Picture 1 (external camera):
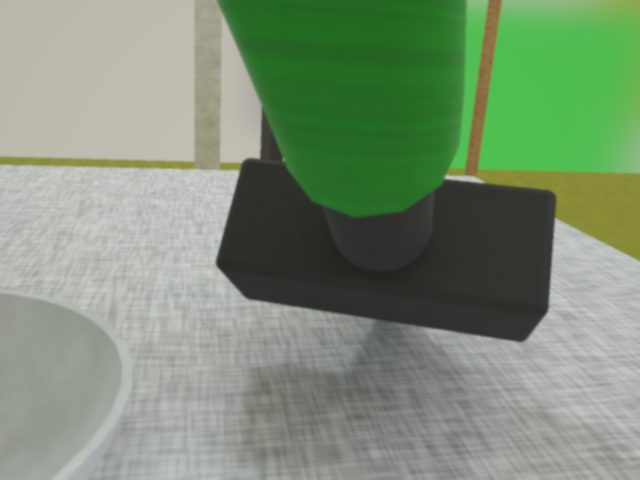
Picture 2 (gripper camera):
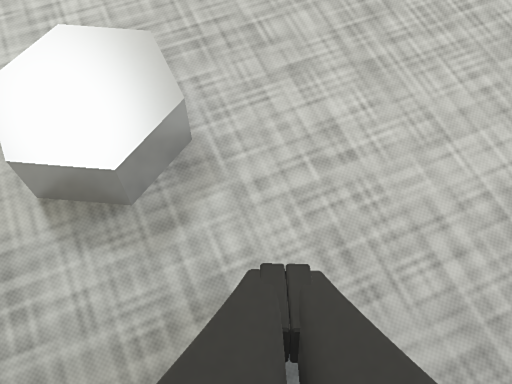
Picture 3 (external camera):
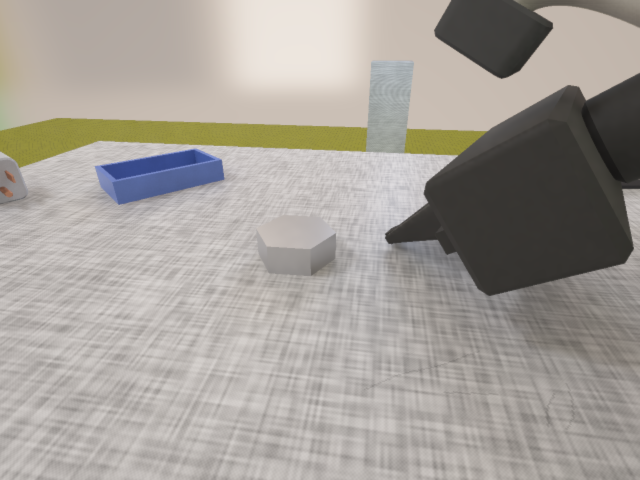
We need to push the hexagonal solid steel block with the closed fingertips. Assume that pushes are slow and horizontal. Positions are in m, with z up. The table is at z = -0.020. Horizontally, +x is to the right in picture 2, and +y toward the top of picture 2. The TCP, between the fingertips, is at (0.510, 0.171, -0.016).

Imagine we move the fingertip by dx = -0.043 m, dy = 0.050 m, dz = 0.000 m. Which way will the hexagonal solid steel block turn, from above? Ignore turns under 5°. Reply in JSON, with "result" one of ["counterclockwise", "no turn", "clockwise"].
{"result": "counterclockwise"}

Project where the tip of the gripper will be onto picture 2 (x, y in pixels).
(123, 99)
